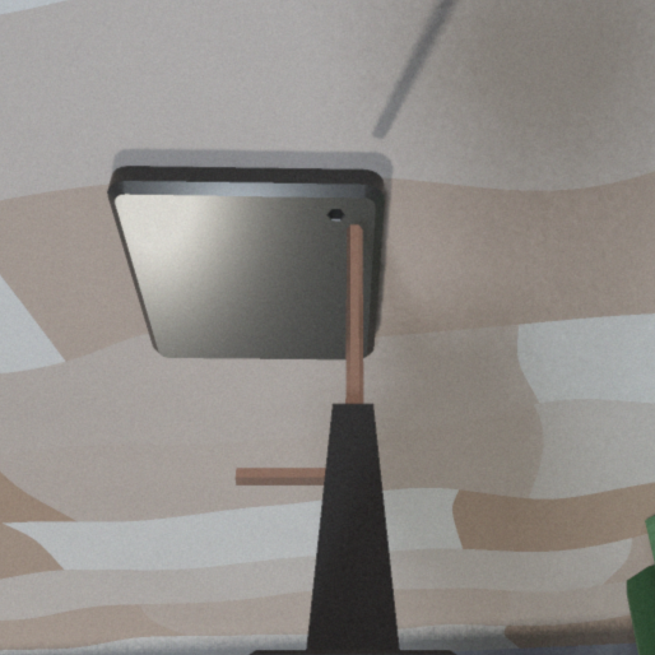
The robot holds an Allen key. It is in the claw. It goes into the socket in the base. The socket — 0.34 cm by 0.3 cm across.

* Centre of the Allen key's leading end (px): (354, 228)
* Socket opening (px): (336, 215)
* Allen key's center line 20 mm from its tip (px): (354, 308)
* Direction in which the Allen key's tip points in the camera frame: [0.00, -0.78, 0.62]
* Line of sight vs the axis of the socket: 46.2°
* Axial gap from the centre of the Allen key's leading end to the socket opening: 7 mm
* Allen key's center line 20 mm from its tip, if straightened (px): (354, 308)
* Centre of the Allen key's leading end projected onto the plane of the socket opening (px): (354, 204)

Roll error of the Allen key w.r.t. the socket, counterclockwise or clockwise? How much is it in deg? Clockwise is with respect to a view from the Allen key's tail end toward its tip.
Unclear from this view: probably between 3.0° clockwise and 26.0° counterclockwise. I'd look again from closer, or from another side.

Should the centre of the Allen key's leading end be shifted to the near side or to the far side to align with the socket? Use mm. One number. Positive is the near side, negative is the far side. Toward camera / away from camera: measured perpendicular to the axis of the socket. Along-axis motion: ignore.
-3
